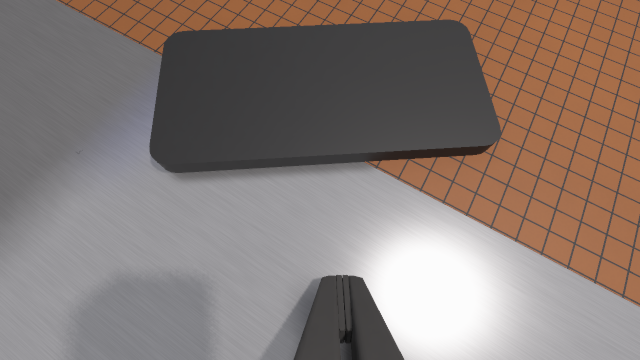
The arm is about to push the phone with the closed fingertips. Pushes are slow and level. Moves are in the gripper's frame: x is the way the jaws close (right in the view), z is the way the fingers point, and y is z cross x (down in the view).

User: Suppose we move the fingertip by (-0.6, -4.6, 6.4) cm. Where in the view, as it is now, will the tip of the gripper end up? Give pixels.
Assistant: (326, 91)

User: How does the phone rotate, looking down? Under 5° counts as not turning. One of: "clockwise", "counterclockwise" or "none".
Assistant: none

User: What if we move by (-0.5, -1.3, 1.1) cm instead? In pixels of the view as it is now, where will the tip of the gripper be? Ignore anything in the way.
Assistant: (328, 231)
